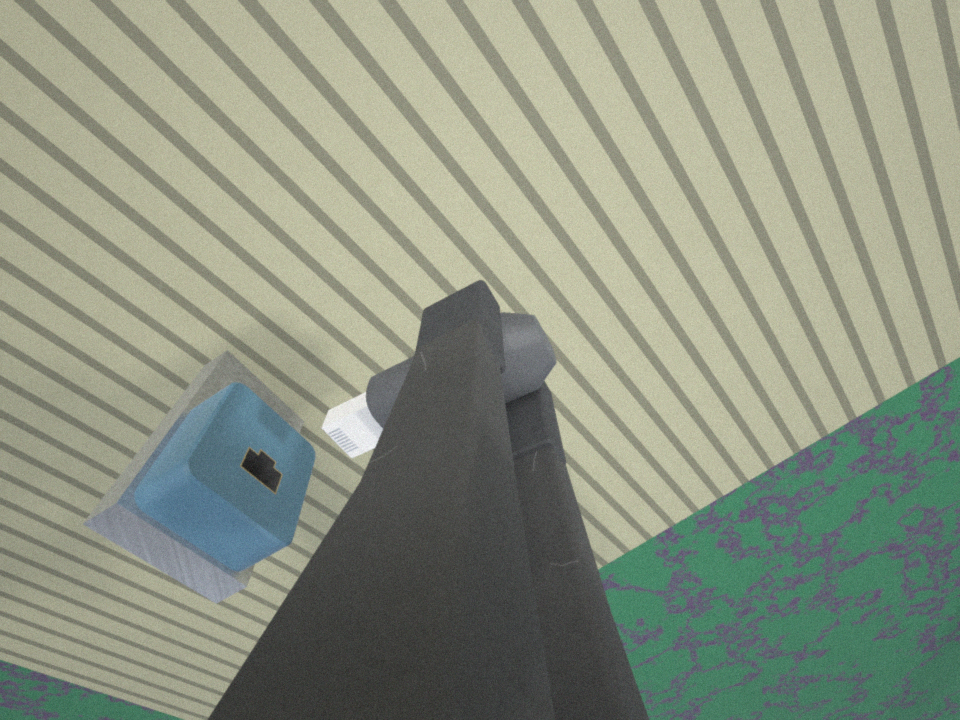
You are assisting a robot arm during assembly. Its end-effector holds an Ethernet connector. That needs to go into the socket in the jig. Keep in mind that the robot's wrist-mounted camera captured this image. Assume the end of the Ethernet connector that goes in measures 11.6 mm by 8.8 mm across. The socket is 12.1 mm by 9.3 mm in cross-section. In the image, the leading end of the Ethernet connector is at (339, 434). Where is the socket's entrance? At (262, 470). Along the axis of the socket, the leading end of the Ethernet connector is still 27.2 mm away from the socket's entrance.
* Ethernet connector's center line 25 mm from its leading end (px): (423, 395)
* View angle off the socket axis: 52°
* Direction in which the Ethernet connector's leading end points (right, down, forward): [-0.87, 0.41, 0.26]
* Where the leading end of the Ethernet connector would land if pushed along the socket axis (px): (256, 483)
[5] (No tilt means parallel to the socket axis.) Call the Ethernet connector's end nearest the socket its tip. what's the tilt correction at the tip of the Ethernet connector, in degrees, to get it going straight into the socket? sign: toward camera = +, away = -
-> +5°
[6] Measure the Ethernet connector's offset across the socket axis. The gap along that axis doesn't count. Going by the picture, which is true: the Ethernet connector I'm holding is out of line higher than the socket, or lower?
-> lower
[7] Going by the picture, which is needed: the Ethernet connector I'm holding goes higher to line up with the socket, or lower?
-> higher
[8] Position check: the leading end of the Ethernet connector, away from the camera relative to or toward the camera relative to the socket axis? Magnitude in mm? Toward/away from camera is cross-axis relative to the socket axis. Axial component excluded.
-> 4.4 mm toward
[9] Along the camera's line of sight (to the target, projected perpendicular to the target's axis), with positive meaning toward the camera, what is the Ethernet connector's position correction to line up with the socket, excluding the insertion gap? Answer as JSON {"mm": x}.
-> {"mm": -4.4}
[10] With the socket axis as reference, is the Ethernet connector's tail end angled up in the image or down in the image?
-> Down
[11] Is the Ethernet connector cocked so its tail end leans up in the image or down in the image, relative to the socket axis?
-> Down
